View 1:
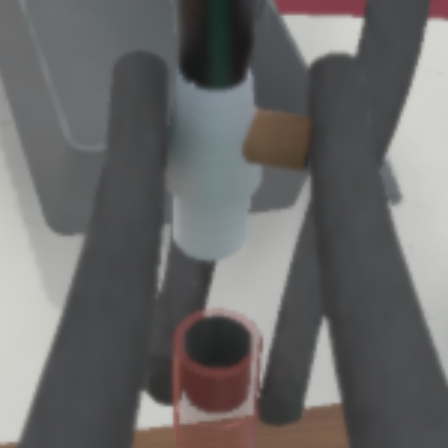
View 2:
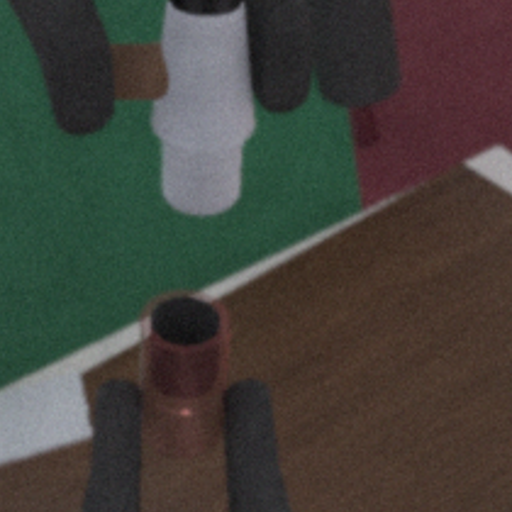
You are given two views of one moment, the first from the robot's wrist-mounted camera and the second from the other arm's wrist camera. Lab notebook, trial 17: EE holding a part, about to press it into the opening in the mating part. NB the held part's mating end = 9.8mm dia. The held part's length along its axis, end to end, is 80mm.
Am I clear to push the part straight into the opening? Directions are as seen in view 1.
No. Move the part 1.4 mm to the right. Then push it straight in.
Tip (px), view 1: (209, 235)
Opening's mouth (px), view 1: (217, 341)
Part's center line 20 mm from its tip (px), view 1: (213, 119)
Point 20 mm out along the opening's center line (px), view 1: (220, 247)
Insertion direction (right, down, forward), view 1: [0.04, 0.79, 0.61]
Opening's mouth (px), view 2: (185, 320)
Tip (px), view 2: (200, 192)
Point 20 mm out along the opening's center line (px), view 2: (189, 208)
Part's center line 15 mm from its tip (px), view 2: (203, 93)
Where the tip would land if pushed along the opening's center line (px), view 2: (195, 319)
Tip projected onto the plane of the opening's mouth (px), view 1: (207, 341)
